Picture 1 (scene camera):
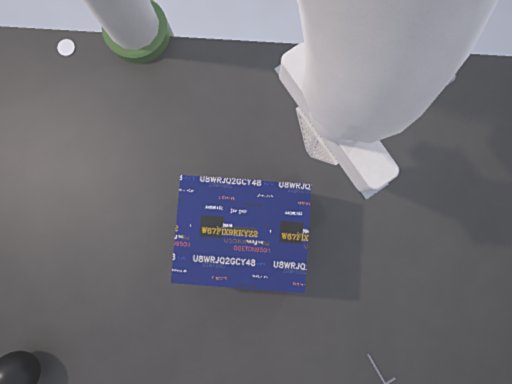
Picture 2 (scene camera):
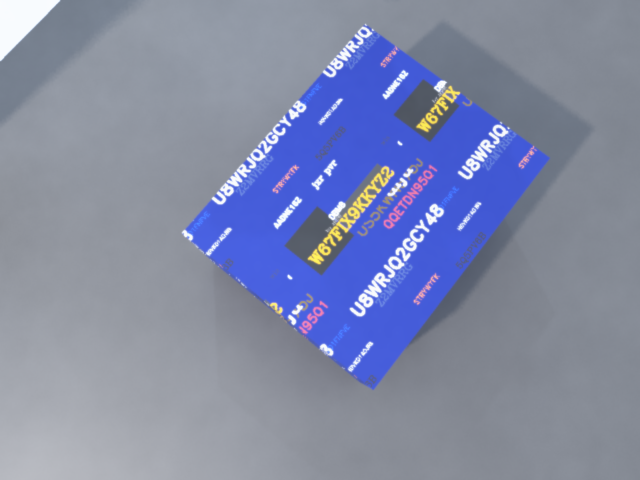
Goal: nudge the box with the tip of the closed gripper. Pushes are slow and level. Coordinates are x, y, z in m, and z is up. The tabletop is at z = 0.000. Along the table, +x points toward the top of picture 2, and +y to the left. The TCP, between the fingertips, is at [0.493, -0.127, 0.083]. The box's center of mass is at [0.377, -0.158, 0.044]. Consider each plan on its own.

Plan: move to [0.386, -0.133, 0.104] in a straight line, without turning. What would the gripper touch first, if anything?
Nothing

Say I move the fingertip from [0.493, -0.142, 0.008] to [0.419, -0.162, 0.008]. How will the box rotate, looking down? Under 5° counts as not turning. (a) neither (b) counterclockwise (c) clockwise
c

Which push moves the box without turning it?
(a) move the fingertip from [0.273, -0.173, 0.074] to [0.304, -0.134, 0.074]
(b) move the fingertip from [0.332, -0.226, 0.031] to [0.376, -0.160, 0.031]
(b)

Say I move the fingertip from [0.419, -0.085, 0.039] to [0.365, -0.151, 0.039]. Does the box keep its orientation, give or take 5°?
No.

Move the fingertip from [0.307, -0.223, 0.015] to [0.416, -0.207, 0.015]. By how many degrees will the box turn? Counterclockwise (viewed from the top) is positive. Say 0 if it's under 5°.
34

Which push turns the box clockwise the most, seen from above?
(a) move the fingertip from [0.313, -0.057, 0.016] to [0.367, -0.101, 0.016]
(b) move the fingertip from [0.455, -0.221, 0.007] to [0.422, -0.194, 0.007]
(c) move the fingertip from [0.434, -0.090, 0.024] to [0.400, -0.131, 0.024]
(a)

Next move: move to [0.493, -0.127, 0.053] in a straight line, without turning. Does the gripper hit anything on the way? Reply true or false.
false
